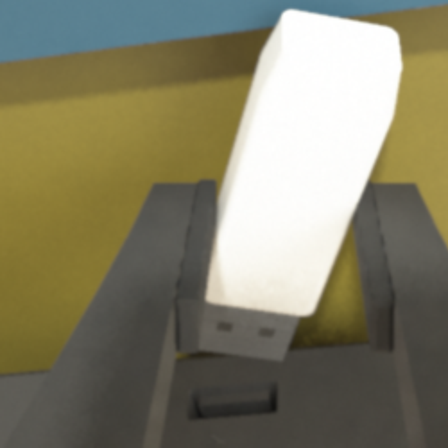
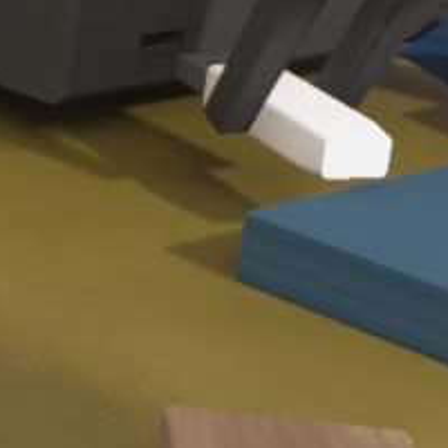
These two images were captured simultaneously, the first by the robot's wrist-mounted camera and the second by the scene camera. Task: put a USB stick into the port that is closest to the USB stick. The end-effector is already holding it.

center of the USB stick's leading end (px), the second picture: (207, 65)
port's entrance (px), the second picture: (162, 44)
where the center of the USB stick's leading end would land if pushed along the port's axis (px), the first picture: (253, 398)
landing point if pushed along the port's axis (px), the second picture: (151, 46)
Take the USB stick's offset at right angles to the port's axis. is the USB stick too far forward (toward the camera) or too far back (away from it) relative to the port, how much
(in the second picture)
too far forward, 3 mm
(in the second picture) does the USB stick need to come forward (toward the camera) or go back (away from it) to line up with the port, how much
back, 3 mm
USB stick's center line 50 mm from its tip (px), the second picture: (350, 153)
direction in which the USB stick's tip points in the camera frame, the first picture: [-0.23, 0.76, 0.61]
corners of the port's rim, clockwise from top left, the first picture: (189, 388), (278, 380), (278, 412), (186, 420)
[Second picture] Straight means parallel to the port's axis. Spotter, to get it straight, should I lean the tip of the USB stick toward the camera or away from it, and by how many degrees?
Toward the camera, 20.7°
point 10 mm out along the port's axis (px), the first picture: (219, 357)
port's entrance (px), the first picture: (232, 400)
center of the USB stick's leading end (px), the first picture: (237, 340)
